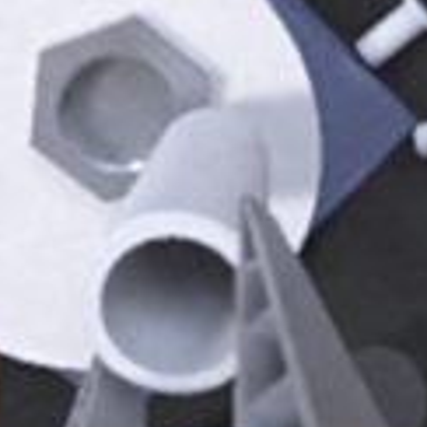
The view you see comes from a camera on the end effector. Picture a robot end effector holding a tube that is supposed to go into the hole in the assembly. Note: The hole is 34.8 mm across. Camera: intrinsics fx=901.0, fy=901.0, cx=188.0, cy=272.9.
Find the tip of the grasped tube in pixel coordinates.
(212, 164)
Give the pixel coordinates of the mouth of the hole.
(117, 114)
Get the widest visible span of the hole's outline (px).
113
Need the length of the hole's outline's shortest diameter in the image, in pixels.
107
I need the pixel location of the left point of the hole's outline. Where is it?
(62, 103)
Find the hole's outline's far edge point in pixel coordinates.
(109, 166)
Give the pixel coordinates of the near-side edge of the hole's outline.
(126, 59)
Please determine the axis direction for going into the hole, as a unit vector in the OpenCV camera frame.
[0.03, -0.44, 0.90]
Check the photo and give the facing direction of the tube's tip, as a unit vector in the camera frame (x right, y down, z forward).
[0.08, -0.32, 0.94]
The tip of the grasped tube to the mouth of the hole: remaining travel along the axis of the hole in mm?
Hard to tell from this far: about 0 to 26 mm. A closer look would settle it.
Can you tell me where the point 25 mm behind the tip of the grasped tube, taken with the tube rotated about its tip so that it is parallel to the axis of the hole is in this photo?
(211, 193)
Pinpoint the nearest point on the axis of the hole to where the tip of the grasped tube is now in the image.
(113, 123)
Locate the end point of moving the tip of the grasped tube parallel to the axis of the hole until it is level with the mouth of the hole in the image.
(213, 153)
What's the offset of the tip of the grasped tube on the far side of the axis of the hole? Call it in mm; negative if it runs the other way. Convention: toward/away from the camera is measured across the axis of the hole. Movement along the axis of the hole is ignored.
7
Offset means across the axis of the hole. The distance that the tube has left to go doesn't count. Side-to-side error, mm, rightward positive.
32 mm
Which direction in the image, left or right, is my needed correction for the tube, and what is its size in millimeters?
Left, 32 mm
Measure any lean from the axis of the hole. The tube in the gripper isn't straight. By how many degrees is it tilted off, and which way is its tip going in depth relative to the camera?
7°, tip away from the camera
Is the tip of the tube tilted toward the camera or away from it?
away
